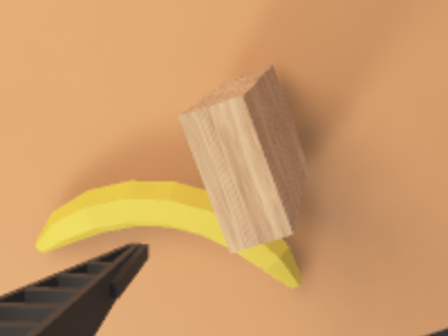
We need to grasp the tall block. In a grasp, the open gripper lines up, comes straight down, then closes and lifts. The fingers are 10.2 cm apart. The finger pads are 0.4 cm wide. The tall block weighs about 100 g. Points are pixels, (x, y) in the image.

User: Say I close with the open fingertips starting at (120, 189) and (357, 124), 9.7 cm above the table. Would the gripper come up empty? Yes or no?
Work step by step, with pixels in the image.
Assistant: Way in: clear.
The fingers overlap it by 0.3 cm from their tips.
Width at the pads: 2.7 cm
Once gripped, the pads press on it head-on.
Weight: about 100 g
Center of mass: (254, 146), 0.7 cm horizontally from the middle of where it's gripped
The pads can hold that.
Answer: No
